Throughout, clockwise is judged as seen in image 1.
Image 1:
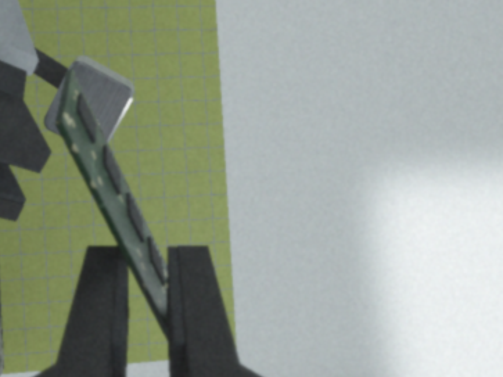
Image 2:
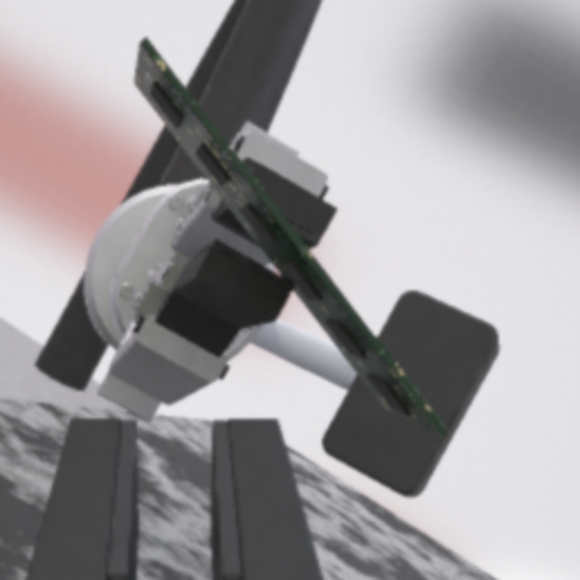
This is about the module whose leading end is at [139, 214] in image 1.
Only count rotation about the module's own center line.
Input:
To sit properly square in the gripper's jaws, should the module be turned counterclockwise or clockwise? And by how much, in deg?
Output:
22° clockwise
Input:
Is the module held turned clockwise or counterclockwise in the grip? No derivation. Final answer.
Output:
Counterclockwise
